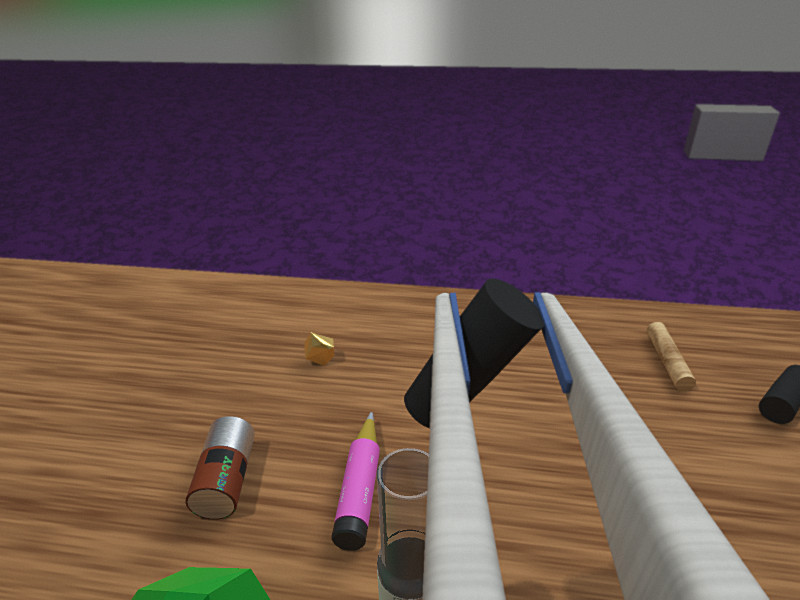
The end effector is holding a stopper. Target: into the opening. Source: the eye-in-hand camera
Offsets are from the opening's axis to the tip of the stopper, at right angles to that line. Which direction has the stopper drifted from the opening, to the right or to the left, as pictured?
It has drifted to the right.
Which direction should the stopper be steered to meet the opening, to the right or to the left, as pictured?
It should be steered to the left.
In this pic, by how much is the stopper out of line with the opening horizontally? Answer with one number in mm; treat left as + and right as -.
-5.3 mm
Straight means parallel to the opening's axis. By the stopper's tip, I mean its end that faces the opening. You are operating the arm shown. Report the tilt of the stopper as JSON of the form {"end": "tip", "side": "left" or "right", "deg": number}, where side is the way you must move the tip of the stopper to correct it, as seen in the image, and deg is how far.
{"end": "tip", "side": "right", "deg": 31.7}
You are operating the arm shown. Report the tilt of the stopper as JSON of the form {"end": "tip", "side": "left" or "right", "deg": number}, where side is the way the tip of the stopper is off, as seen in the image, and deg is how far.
{"end": "tip", "side": "left", "deg": 31.7}
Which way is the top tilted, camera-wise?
Away from the camera.
